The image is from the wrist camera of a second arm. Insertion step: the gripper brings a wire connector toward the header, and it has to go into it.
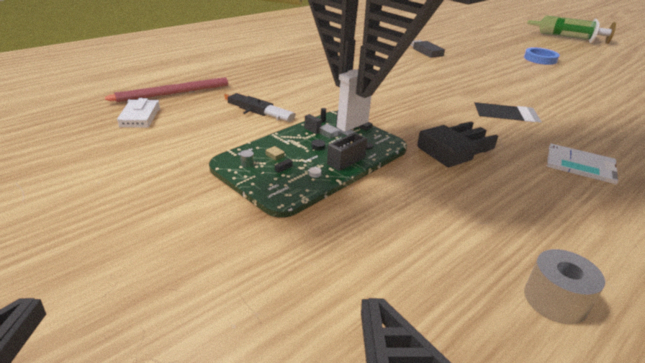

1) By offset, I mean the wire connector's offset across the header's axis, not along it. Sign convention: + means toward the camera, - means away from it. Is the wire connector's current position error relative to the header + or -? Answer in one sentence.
The error is +.
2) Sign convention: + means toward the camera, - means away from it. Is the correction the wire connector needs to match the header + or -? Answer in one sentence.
The correction is -.
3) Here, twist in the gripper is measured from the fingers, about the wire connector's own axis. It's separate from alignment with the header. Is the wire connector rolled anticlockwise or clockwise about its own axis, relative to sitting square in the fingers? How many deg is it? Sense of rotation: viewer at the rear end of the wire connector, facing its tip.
0°
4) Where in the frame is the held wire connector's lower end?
(352, 125)
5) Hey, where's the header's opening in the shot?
(348, 140)
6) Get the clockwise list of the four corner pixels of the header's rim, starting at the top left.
(332, 144), (355, 133), (363, 137), (340, 148)
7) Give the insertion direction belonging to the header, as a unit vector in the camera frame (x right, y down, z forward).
[-0.05, 0.82, 0.56]
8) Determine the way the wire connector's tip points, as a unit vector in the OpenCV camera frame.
[-0.05, 0.82, 0.56]
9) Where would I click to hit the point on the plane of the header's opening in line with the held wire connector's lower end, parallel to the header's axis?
(351, 142)
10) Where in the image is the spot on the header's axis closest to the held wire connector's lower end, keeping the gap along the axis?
(349, 123)
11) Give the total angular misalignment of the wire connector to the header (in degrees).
0
